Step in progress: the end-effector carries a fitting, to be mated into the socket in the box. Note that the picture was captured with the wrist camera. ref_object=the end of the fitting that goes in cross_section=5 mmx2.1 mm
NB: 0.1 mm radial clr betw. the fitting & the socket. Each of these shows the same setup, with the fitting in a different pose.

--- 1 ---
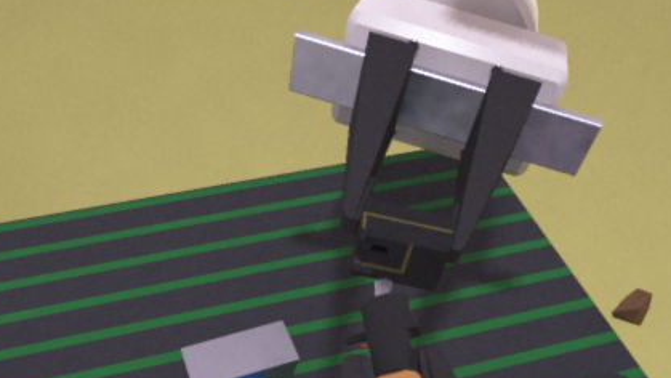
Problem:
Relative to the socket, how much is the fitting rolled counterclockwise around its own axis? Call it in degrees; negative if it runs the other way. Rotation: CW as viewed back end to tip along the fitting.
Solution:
30
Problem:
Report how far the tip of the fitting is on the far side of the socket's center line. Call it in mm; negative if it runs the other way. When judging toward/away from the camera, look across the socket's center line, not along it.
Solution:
4
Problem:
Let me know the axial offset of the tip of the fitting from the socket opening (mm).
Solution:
10

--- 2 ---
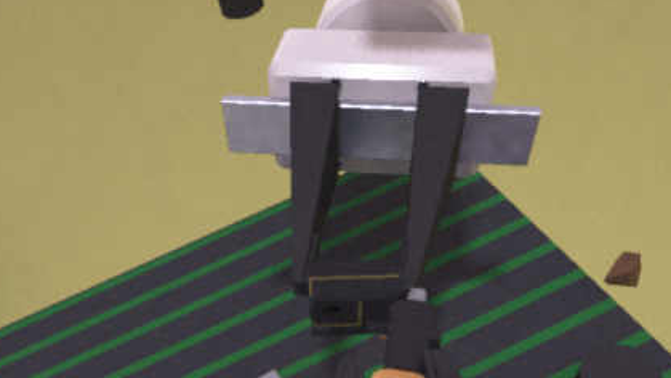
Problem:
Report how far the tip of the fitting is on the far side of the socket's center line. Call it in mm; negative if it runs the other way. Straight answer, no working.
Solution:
-3
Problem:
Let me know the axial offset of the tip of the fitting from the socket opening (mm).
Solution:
1

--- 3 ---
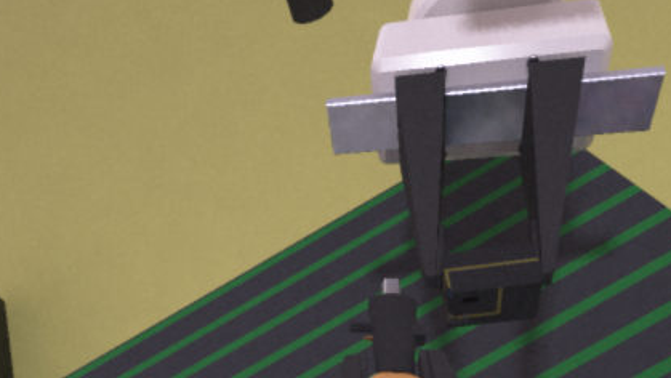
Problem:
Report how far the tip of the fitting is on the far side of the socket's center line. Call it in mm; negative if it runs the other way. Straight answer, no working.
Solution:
-13
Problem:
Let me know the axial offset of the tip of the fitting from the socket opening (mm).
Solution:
0

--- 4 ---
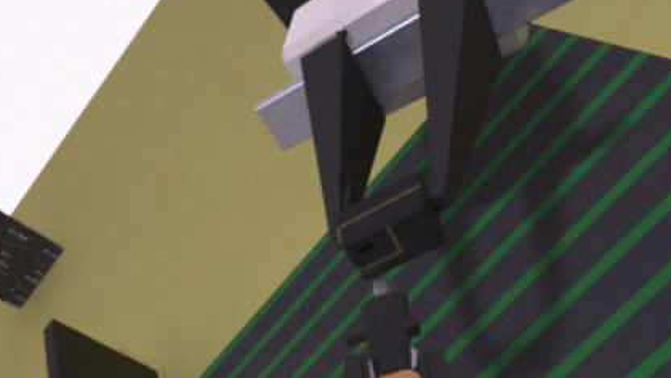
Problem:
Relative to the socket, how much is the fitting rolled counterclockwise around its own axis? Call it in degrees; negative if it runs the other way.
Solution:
-9
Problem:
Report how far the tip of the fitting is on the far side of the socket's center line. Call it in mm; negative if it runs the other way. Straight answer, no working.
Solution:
3
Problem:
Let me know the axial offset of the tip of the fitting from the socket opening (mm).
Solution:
11
